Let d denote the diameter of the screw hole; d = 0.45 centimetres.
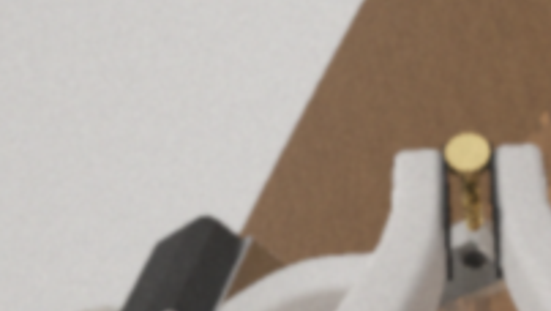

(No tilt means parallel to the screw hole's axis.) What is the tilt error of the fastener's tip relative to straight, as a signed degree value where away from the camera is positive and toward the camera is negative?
+12°

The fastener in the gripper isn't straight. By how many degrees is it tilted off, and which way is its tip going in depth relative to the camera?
12°, tip away from the camera

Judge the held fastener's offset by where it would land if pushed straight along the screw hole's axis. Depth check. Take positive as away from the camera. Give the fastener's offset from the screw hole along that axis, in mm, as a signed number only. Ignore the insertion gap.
+2.1

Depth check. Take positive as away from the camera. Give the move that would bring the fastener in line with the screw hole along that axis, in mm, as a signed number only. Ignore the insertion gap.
-2.1

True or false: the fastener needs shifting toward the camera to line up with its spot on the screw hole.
True
